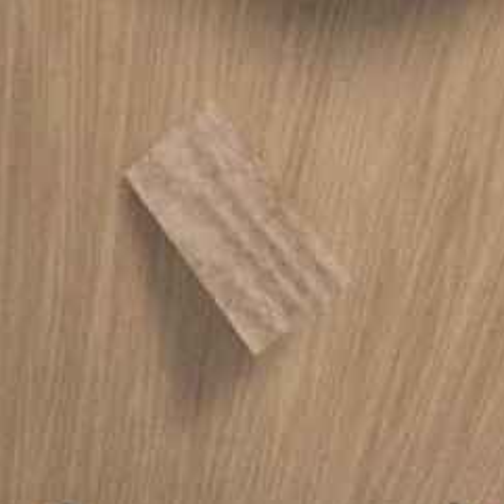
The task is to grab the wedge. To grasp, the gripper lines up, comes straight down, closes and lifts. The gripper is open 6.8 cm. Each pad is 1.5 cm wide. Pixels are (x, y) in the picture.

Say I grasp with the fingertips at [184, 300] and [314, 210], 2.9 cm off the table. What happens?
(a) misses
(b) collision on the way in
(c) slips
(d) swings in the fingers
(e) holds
e
